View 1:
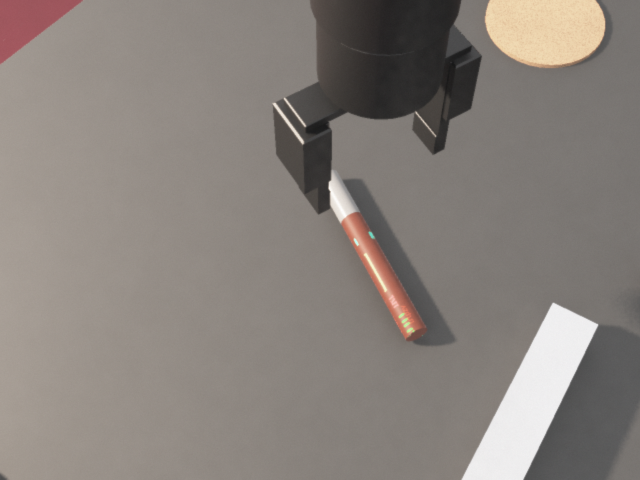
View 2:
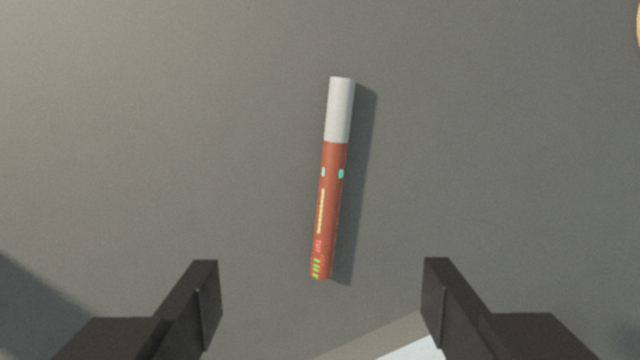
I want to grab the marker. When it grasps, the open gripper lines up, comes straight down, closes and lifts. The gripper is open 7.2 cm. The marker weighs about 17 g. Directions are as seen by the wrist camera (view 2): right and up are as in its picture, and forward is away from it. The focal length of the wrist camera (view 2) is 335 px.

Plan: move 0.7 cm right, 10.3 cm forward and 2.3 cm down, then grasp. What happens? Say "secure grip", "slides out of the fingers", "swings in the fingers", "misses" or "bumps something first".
misses

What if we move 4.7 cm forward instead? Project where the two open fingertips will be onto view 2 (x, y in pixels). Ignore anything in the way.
(248, 257) and (393, 255)

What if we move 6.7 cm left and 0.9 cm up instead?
(33, 261) and (234, 259)

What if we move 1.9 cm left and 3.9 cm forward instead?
(205, 261) and (357, 259)

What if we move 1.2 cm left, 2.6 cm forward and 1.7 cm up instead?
(210, 228) and (375, 226)

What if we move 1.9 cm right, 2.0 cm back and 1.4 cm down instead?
(264, 355) and (505, 353)

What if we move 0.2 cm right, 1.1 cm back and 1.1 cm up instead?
(217, 265) and (438, 263)

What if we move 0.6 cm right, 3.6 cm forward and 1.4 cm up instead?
(257, 232) and (411, 230)
